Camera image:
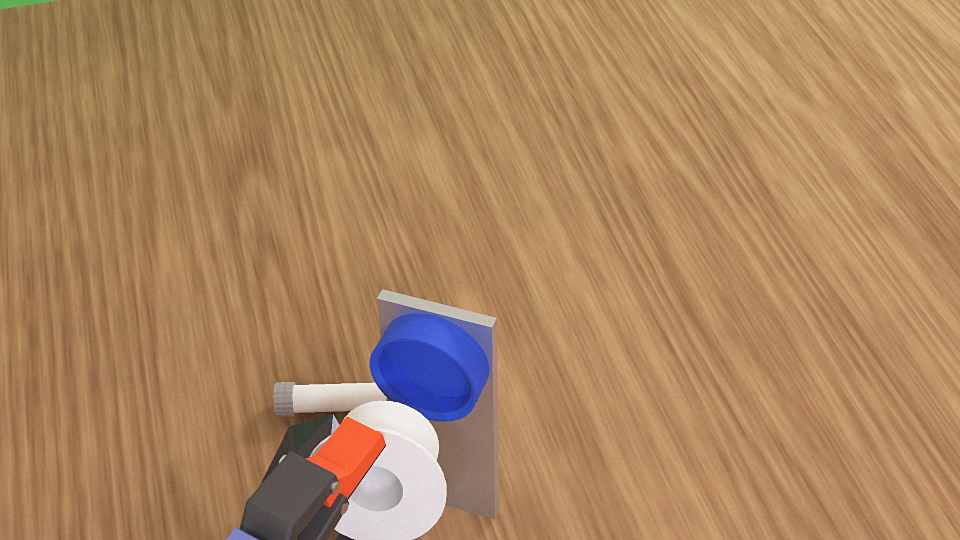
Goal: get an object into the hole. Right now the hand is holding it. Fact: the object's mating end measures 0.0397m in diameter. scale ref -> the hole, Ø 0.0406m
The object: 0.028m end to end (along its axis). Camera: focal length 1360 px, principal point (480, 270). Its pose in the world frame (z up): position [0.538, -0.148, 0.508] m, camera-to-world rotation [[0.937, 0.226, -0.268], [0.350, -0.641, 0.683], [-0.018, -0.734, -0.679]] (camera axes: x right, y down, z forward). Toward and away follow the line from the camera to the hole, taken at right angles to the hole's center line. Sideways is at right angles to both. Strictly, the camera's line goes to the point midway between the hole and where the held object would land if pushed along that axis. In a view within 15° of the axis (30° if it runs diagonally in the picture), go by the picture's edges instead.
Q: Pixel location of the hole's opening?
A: (422, 380)
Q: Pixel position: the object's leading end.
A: (388, 442)
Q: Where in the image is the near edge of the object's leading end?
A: (406, 405)
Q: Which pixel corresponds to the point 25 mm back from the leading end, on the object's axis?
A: (376, 482)
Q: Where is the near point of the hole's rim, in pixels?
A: (437, 353)
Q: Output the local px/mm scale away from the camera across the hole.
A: 1.5
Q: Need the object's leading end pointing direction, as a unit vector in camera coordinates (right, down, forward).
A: [0.12, -0.49, 0.86]
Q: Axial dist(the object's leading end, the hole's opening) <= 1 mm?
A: No
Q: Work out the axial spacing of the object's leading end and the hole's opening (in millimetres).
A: 34.7 mm
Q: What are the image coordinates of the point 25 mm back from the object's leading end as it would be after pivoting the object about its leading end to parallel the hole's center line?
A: (362, 491)
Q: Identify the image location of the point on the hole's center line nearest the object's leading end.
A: (388, 443)
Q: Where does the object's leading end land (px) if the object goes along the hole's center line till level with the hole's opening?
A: (422, 380)
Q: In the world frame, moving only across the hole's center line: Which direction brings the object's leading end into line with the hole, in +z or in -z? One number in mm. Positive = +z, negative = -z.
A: -0.2
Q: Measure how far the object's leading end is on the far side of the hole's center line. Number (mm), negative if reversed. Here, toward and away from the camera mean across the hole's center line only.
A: -0.1
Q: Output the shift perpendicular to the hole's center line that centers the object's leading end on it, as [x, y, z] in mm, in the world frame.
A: [0.0, 0.0, -0.2]
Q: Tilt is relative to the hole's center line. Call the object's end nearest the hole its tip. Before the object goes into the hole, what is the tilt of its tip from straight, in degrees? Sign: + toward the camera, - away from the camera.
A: -17.4°
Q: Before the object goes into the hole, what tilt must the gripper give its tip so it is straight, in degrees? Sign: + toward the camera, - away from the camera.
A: +17.4°
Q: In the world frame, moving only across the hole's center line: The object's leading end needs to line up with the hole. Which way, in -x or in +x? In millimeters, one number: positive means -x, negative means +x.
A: 0.0
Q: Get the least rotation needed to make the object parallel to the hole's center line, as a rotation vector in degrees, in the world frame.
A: [13, 0, -13]
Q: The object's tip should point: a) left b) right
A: b
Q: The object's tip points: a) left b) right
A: a
